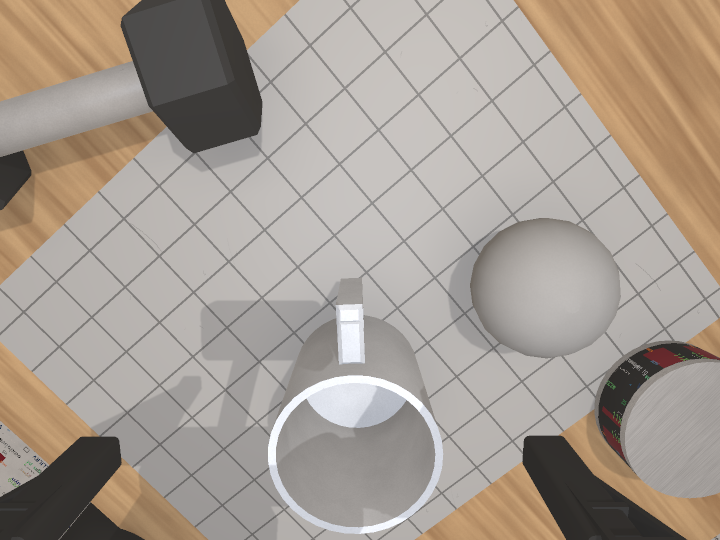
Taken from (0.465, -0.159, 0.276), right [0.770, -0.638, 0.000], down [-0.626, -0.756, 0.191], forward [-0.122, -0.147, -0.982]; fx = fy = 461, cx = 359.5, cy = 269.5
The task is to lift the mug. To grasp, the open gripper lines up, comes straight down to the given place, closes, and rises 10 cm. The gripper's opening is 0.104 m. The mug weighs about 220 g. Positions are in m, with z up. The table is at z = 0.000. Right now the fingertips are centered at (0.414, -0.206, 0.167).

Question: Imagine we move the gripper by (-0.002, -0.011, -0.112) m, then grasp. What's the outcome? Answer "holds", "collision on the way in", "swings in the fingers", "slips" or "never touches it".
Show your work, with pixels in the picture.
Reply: Open fingertips: (248, 340) and (455, 340)
Their height above the table: 0.055 m
Way in: clear.
The fingers overlap it by 0.024 m from their tips.
Width at the pads: 0.011 m
Once gripped, the pads press on it head-on.
Weight: about 220 g
Center of mass: (355, 392), 0.035 m horizontally from the middle of where it's gripped
The pads can hold that.
Answer: holds

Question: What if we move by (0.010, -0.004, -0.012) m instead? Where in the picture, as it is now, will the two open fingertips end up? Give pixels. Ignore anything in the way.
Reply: (177, 414) and (544, 413)

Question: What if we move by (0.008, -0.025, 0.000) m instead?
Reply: (210, 497) and (602, 497)

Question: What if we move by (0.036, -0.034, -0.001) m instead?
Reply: (311, 459) and (706, 458)

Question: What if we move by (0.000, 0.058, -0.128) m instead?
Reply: (168, 229) and (370, 228)

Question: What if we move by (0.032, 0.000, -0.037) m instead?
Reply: (248, 328) and (563, 328)

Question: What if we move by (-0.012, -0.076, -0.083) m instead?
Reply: (310, 476) and (534, 476)
